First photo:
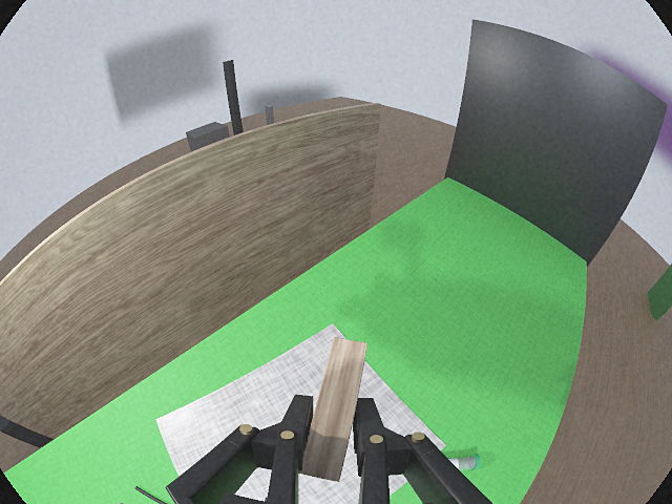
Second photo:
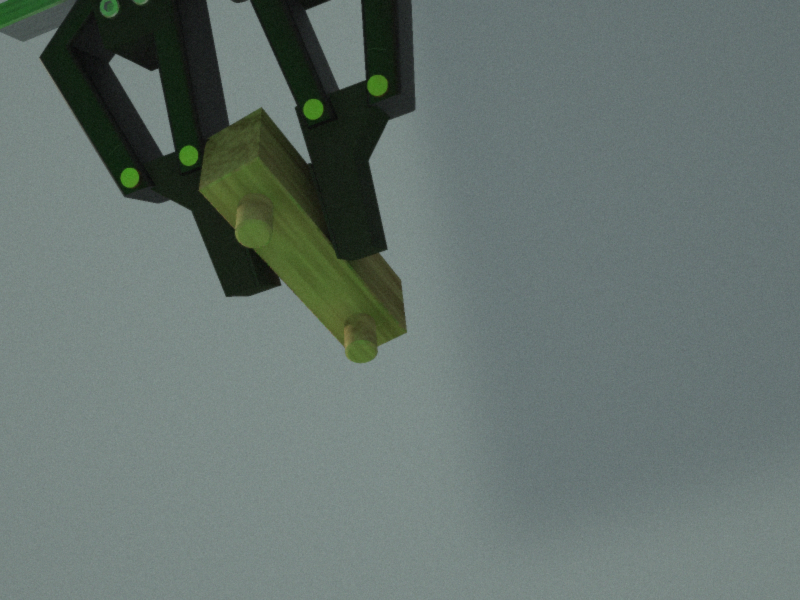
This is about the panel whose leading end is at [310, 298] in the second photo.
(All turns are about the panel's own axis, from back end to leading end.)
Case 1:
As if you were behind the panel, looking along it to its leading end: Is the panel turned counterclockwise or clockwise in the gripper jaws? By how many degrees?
clockwise, 10°
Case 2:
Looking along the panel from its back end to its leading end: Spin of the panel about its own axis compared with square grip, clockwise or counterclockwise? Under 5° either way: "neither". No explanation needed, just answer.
clockwise
